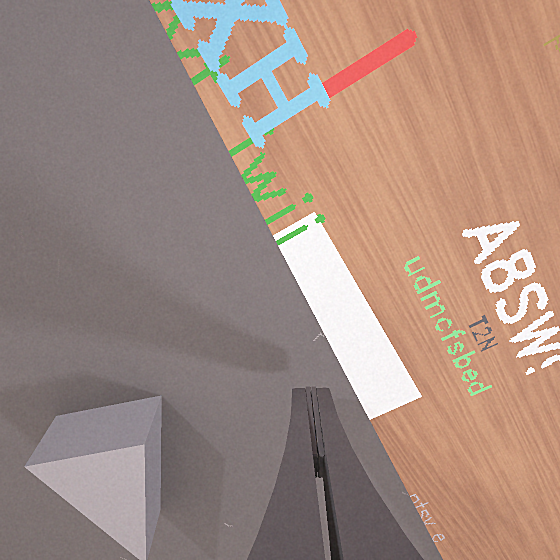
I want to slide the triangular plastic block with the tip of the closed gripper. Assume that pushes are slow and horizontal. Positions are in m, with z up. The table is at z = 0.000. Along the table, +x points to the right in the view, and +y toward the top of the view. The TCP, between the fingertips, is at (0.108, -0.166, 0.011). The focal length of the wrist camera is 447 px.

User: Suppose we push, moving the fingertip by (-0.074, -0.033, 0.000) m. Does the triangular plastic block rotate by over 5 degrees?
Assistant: Yes.
